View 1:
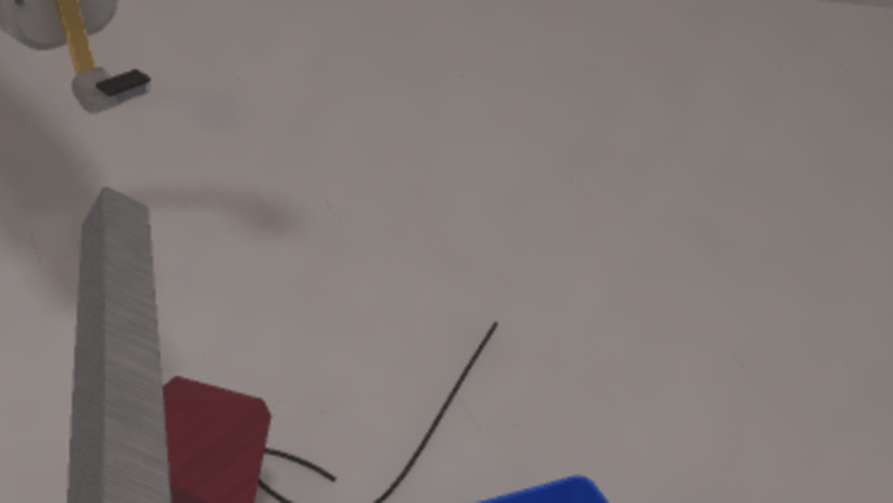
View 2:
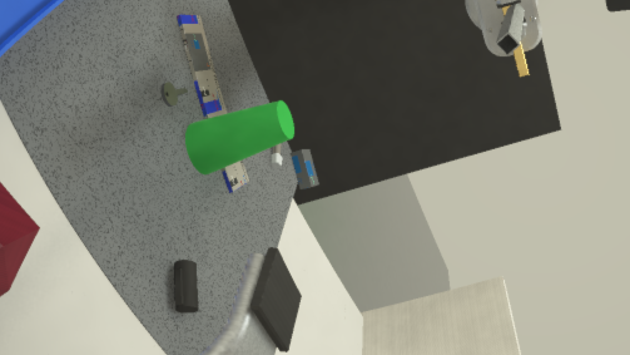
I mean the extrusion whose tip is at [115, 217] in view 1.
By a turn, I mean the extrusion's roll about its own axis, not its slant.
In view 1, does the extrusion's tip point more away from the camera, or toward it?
away
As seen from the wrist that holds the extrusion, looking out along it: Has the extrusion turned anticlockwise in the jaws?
no
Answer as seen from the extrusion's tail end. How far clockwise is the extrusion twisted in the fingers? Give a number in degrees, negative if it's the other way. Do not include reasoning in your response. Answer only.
28.1
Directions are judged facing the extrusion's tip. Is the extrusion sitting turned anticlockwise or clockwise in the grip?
anticlockwise
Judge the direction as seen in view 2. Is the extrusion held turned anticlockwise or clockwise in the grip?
anticlockwise
